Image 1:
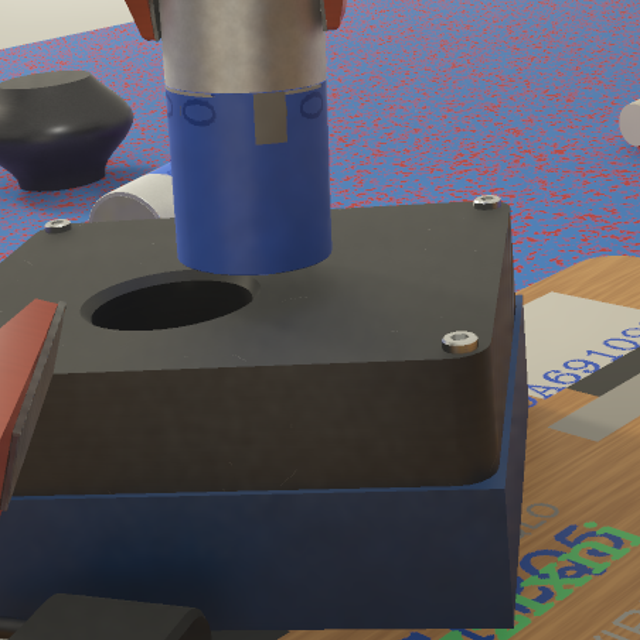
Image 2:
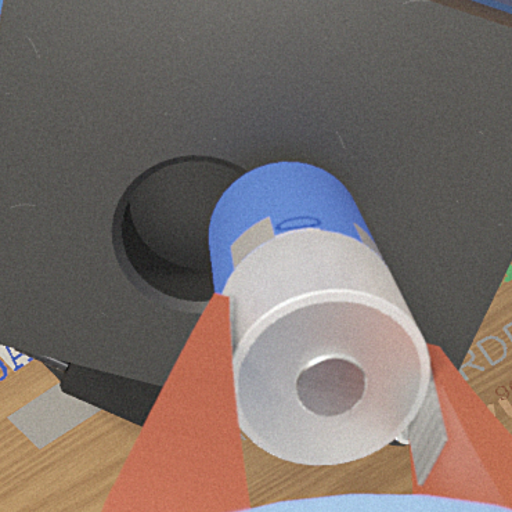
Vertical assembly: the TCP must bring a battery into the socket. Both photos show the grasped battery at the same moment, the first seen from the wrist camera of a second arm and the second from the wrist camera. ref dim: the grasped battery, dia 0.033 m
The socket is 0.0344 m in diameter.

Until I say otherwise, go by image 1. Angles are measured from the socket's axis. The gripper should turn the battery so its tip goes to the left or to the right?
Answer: So the tip goes to the right.
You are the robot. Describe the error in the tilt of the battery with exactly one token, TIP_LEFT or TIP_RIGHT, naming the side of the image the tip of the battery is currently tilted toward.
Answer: TIP_LEFT
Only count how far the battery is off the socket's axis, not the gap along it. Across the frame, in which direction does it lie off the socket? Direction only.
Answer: right
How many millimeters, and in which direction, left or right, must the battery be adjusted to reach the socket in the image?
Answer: 19.0 mm, left
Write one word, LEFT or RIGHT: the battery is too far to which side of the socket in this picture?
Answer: RIGHT
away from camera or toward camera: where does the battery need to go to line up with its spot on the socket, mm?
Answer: toward camera, 3.7 mm
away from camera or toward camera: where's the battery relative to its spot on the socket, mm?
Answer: away from camera, 3.7 mm
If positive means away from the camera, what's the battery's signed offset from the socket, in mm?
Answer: +3.7 mm
